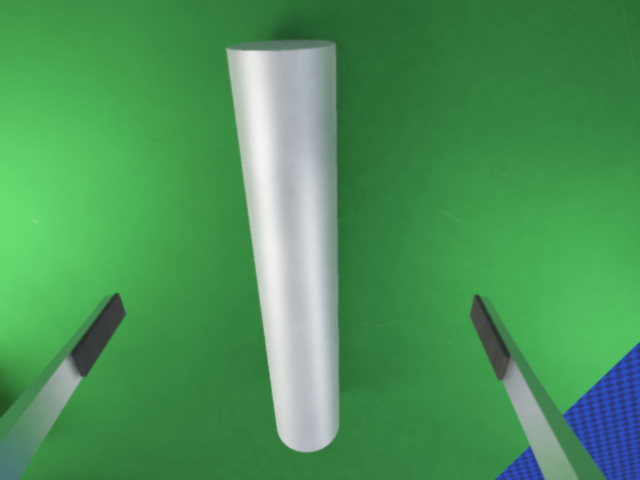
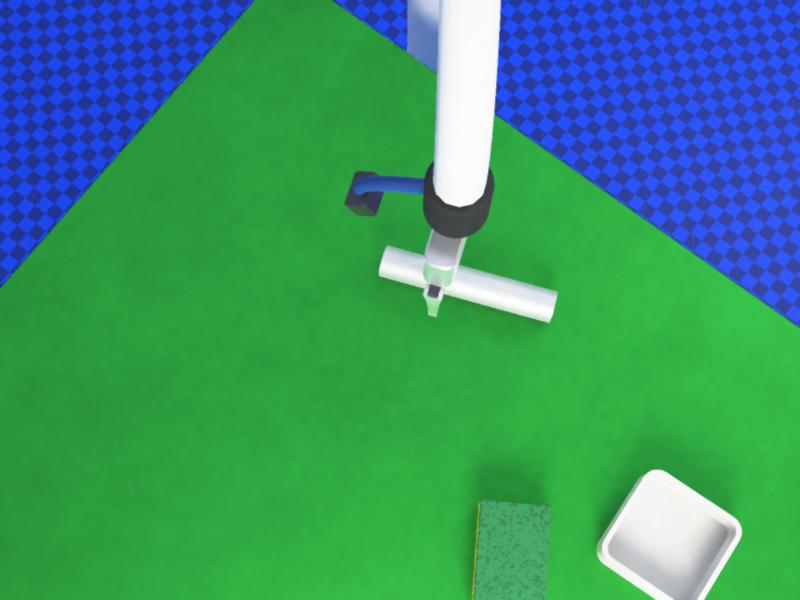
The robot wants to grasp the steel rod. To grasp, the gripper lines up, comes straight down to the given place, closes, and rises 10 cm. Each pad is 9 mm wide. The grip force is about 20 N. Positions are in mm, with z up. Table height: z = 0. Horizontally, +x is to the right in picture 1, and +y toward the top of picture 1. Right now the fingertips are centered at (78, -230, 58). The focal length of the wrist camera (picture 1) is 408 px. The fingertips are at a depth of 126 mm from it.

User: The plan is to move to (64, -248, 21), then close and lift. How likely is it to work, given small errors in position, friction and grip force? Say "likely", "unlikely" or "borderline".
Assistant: borderline

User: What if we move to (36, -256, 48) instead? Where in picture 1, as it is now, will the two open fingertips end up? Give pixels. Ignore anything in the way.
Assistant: (40, 339) and (334, 340)

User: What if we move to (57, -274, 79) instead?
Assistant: (64, 447) and (397, 451)

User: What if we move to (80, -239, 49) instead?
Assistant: (148, 306) and (464, 308)

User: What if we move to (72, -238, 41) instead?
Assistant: (133, 289) and (436, 290)

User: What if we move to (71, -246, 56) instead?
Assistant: (116, 336) and (438, 338)
